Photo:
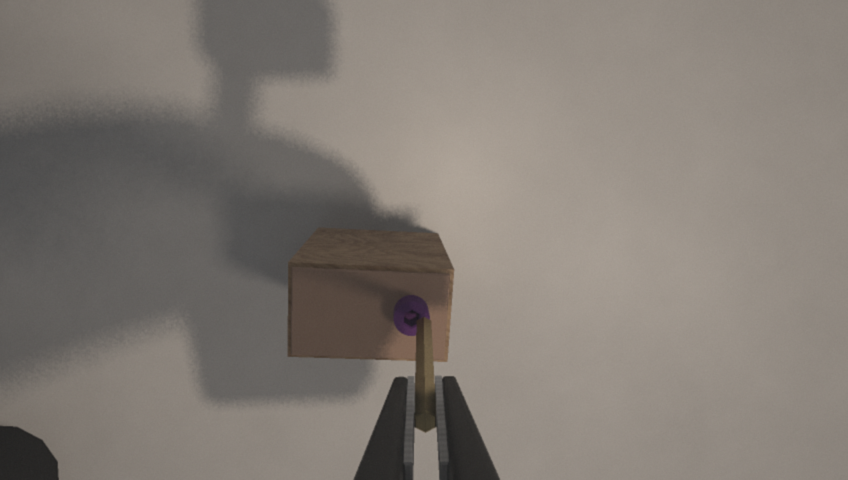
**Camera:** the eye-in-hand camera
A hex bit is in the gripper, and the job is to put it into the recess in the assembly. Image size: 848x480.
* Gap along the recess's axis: 11 mm

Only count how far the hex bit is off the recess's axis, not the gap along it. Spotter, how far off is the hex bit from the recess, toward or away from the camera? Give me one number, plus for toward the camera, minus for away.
+2 mm

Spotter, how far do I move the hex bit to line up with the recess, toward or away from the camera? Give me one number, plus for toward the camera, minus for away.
-2 mm
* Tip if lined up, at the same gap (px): x=412, y=329

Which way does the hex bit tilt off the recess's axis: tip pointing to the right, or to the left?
Right

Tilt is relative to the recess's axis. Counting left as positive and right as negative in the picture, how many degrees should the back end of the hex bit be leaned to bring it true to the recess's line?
-3°
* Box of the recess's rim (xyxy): [403, 310, 419, 326]
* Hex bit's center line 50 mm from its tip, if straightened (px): x=433, y=387

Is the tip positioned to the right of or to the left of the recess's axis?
Right
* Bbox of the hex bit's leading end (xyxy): [416, 316, 431, 331]
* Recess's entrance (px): x=411, y=318
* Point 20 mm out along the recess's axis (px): x=413, y=338

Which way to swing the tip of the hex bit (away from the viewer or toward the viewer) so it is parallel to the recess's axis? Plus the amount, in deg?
0 degrees

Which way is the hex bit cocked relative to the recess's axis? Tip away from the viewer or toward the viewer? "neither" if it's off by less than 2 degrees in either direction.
neither
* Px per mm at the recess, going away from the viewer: 2.4
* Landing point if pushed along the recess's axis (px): x=422, y=314
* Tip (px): x=423, y=324

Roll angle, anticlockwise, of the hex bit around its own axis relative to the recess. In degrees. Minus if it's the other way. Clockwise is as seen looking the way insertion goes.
4
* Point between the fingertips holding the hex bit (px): x=424, y=389
